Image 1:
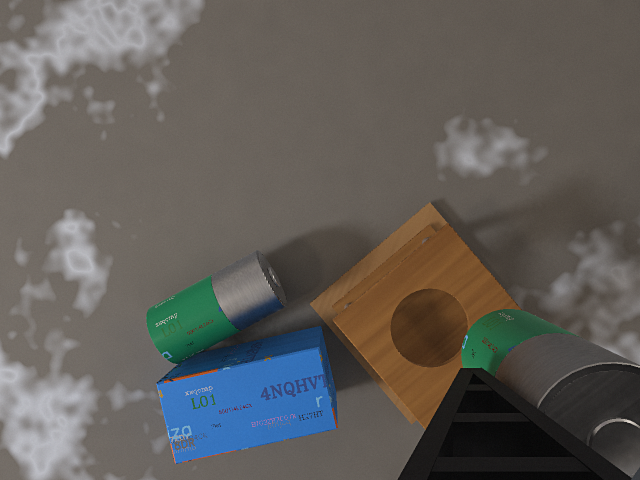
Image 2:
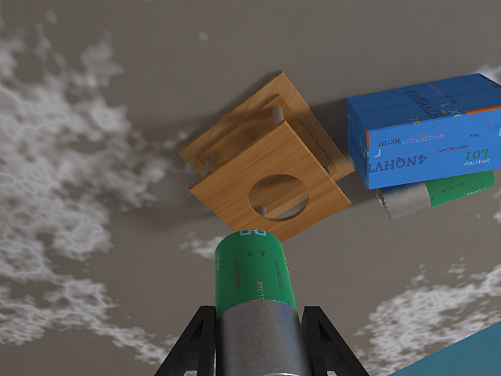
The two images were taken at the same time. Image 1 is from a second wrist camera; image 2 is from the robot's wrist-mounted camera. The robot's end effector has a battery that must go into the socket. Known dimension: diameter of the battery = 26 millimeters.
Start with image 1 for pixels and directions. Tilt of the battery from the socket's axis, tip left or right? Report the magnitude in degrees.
5° right

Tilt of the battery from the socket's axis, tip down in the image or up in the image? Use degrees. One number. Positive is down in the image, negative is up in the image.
0

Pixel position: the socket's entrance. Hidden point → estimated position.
(430, 328)

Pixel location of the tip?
(509, 355)

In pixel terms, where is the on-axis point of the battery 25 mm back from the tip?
(548, 388)

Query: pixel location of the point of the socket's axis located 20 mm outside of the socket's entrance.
(445, 342)

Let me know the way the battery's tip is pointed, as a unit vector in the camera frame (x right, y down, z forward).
[0.11, -0.01, 0.99]

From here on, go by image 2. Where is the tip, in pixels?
(249, 253)

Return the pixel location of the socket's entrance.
(278, 199)

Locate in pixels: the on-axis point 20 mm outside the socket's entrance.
(282, 229)

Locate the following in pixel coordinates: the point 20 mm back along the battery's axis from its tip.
(254, 298)

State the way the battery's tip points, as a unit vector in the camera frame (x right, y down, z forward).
[-0.09, -0.60, 0.80]

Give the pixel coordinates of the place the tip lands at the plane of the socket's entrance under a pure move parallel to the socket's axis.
(248, 198)

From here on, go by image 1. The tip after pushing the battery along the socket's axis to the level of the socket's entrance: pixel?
(468, 328)

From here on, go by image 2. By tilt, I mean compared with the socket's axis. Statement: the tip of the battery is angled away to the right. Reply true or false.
false

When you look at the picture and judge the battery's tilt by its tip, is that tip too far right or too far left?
The tip is too far left.
